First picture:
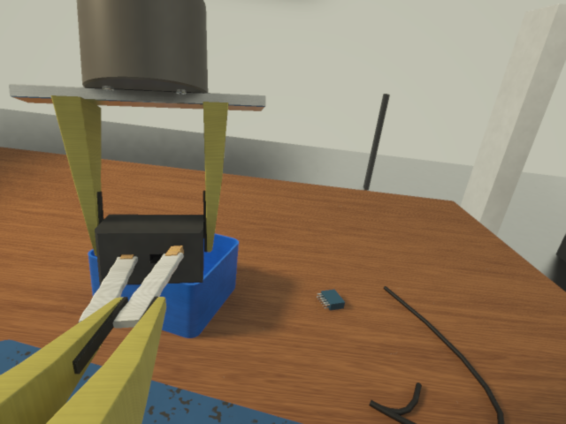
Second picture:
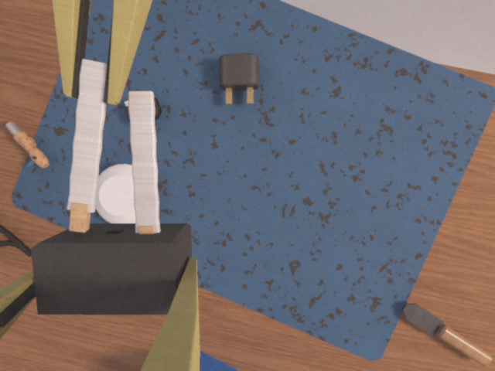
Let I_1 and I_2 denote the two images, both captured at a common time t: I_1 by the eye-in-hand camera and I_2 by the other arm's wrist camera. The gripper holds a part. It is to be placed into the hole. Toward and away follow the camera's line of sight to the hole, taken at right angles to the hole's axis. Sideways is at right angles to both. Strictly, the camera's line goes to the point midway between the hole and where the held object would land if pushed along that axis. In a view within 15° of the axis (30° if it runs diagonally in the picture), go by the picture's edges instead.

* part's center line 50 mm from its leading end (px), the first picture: [141, 302]
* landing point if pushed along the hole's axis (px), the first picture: [178, 247]
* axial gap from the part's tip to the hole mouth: 2.6 mm
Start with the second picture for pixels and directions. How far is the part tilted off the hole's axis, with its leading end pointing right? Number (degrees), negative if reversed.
-9
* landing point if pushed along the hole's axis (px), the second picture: [79, 236]
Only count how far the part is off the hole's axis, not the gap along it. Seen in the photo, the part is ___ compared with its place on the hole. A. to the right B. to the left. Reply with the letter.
B
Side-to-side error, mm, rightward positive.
-12.3 mm
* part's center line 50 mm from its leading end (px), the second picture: [92, 99]
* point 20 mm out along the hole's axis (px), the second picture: [110, 183]
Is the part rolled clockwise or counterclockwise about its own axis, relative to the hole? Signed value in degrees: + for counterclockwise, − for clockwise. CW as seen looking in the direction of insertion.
7
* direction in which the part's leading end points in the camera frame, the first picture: [-0.02, -0.29, 0.96]
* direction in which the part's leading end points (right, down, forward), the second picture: [-0.17, 0.98, 0.13]
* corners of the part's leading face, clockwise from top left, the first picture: [171, 246], [182, 245], [183, 253], [172, 253]
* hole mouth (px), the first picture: [156, 258]
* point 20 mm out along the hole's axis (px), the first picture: [150, 276]
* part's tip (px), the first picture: [177, 249]
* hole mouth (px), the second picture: [114, 231]
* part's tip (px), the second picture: [79, 230]
